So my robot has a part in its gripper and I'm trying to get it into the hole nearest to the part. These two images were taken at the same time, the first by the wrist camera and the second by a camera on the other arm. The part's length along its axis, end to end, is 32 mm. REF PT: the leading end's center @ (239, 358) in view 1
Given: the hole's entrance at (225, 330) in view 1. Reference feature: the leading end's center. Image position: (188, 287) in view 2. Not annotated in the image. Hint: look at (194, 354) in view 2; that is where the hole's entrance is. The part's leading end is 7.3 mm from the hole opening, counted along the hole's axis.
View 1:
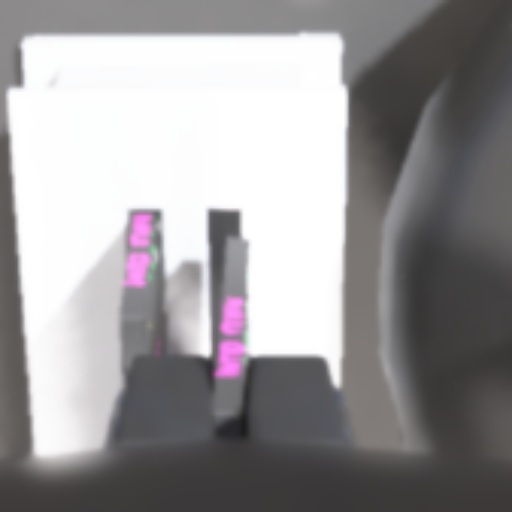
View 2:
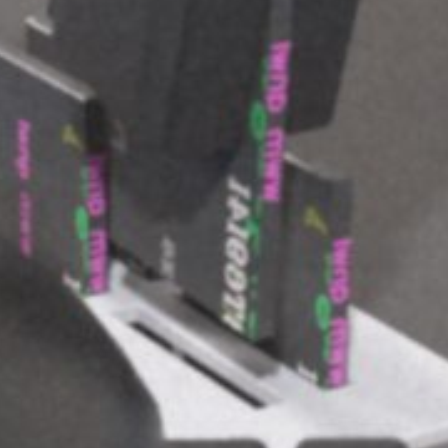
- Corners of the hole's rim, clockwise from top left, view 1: (205, 209), (241, 208), (244, 444), (210, 444)
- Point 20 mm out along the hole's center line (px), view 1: (221, 445)
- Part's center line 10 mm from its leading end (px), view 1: (236, 412)
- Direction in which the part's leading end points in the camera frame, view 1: [0.03, -0.48, 0.88]
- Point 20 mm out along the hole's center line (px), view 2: (194, 143)
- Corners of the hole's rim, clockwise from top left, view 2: (107, 311), (137, 304), (288, 400), (256, 409)
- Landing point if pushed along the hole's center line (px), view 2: (188, 362)
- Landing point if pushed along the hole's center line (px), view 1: (240, 319)
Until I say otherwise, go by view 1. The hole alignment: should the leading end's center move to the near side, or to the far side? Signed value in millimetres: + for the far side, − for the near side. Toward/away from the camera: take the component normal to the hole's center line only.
1
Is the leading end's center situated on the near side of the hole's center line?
Yes
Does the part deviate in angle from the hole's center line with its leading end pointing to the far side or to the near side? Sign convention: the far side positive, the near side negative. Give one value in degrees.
3
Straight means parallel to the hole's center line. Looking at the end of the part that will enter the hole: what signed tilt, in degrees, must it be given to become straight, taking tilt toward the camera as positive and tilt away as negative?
3°
